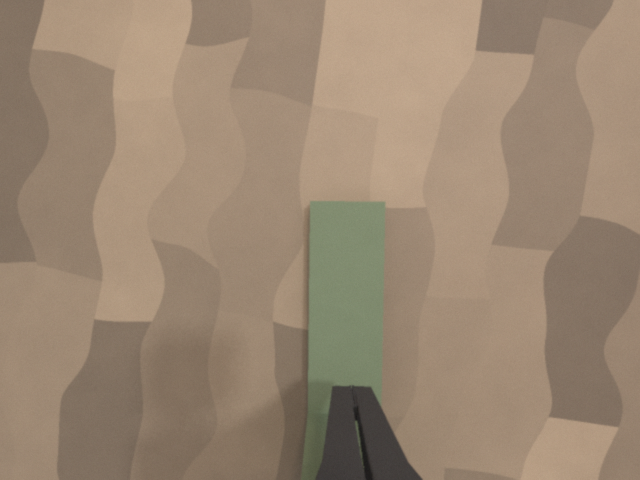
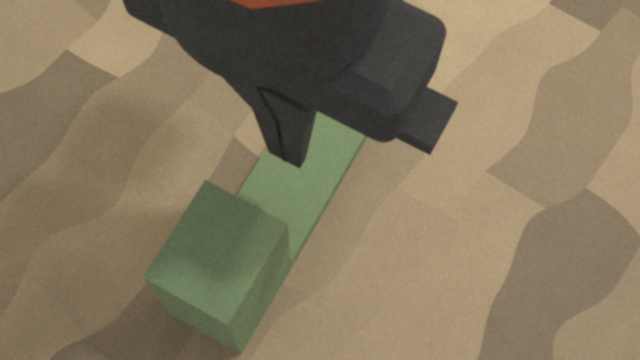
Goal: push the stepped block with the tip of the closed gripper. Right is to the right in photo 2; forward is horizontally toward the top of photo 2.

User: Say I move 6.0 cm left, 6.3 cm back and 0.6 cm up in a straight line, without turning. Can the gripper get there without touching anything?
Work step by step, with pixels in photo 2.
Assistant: Path of the gripper's tip: (287, 156) to (121, 309)
Height above the table: 4.6 cm to 5.2 cm
After 2.7 cm, a finger hits the stepped block at (250, 203).
Answer: No
